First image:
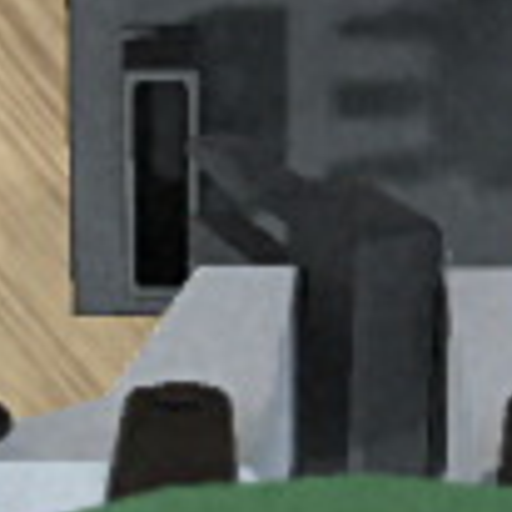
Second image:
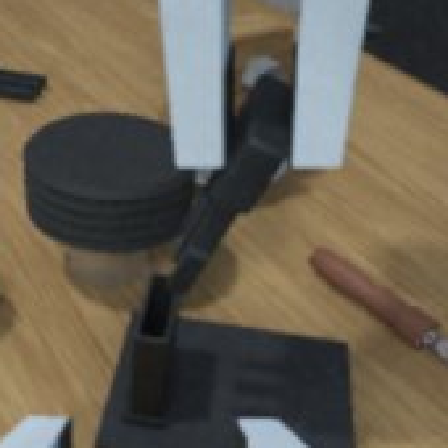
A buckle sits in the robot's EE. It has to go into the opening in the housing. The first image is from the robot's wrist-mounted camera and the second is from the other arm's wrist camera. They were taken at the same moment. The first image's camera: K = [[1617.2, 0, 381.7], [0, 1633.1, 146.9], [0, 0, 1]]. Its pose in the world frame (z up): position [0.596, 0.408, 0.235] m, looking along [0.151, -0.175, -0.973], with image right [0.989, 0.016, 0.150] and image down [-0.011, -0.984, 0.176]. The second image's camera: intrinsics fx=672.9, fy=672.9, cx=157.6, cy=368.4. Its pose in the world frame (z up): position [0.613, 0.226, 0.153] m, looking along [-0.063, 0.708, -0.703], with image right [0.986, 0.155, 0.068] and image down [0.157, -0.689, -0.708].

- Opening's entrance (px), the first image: (161, 185)
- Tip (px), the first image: (209, 231)
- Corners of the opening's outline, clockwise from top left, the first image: (132, 79), (188, 79), (189, 288), (134, 289)
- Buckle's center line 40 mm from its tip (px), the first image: (370, 356)
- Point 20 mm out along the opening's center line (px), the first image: (164, 221)
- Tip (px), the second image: (183, 261)
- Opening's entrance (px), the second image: (159, 305)
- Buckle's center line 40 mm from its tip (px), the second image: (260, 132)
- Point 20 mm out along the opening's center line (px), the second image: (164, 243)
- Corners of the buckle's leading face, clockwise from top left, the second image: (179, 229), (199, 238), (186, 295), (165, 286)
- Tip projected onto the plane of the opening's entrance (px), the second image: (177, 312)
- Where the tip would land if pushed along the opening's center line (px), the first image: (203, 200)

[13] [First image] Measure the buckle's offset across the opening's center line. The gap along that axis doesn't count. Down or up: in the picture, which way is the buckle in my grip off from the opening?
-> down

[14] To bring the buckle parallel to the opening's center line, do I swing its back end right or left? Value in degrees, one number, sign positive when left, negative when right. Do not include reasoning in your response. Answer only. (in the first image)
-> 19

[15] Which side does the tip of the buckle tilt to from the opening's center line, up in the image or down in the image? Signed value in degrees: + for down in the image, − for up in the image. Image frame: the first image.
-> -5

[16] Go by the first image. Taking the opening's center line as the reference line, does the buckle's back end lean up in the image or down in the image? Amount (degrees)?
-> Down, 5°

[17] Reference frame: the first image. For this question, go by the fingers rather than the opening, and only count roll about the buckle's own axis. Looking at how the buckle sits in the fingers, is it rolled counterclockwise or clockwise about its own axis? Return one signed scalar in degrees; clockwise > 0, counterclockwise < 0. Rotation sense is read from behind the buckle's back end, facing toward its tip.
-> 2
